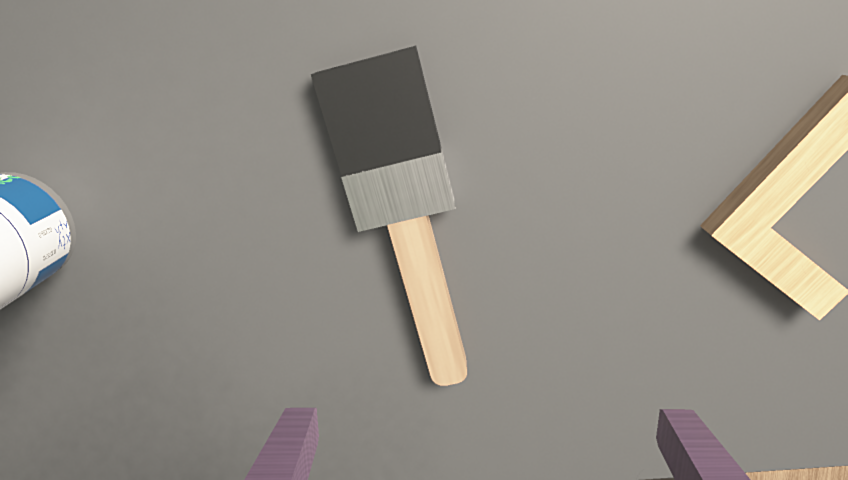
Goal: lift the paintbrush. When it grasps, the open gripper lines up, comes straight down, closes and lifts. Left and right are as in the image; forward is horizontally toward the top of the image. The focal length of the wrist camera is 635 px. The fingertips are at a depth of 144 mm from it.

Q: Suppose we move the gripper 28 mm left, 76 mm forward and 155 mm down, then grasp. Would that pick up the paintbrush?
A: No.

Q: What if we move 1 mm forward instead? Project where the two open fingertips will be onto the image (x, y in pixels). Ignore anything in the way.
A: (317, 419) and (658, 421)

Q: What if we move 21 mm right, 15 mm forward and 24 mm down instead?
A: (413, 316) and (718, 316)

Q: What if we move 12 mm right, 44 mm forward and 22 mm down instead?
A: (373, 207) and (700, 206)
